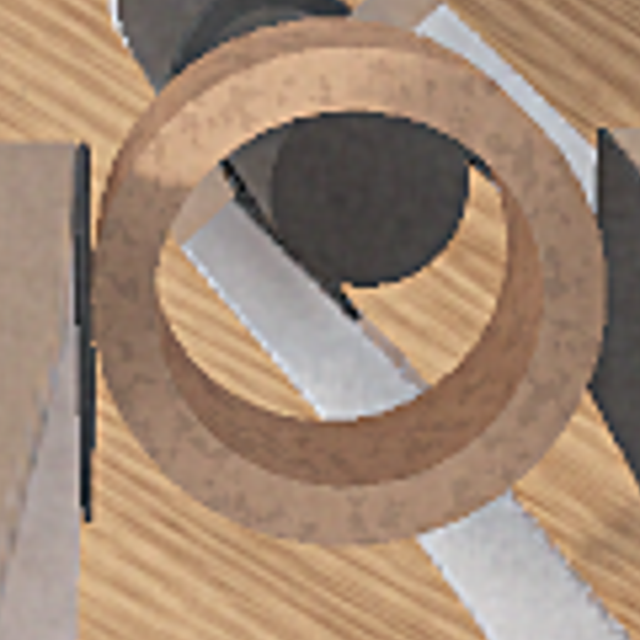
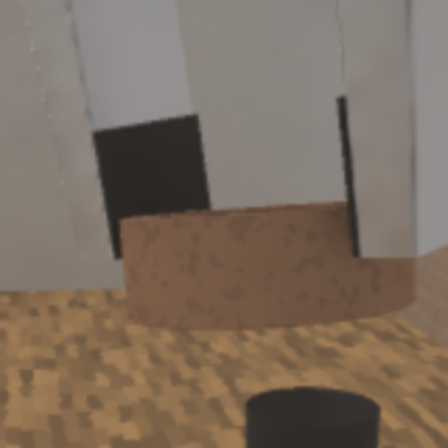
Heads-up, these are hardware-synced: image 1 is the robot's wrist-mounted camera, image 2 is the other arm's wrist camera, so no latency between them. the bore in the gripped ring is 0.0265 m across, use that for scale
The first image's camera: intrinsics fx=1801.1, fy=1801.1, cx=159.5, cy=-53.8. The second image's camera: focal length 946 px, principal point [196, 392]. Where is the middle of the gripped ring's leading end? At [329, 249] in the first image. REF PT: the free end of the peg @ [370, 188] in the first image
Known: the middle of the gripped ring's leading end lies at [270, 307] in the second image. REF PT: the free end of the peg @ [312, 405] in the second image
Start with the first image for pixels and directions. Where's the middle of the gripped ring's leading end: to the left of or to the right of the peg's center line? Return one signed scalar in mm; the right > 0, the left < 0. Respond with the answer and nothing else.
-5.9
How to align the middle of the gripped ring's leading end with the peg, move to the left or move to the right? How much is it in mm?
5.9 mm right
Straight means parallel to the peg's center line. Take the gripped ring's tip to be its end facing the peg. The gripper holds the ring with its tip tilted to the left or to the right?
The tip is tilted to the right.
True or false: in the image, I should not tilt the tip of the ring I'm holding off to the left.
False
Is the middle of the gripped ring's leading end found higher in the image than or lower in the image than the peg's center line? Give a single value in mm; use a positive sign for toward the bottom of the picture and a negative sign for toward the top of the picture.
1.4
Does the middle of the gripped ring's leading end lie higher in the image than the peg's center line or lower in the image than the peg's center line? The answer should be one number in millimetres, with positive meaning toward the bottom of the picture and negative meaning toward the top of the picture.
1.4
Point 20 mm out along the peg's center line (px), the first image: [437, 262]
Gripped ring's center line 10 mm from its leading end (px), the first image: [346, 291]
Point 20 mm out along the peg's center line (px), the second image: [318, 243]
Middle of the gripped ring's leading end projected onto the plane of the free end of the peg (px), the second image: [268, 398]
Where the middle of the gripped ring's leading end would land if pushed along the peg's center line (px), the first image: [298, 207]
